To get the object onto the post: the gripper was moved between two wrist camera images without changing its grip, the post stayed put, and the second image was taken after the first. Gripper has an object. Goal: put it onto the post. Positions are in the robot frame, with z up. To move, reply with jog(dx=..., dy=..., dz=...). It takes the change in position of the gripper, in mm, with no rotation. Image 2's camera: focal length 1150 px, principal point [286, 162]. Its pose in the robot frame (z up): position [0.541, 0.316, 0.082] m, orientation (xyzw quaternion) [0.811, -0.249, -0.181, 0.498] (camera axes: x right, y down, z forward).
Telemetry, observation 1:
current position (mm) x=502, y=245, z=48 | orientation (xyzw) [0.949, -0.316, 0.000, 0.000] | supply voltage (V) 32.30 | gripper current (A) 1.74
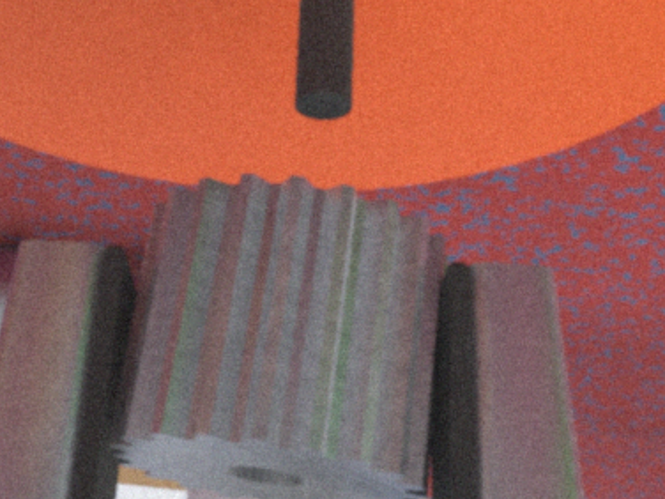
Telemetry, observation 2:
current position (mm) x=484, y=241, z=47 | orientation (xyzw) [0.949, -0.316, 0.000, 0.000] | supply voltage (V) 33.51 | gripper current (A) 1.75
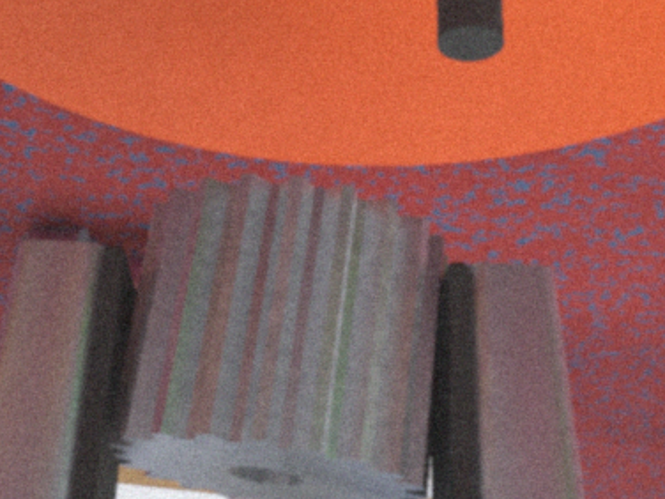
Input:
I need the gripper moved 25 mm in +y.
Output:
jog(dx=0, dy=25, dz=0)
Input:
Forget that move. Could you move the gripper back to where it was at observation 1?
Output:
jog(dx=18, dy=4, dz=1)
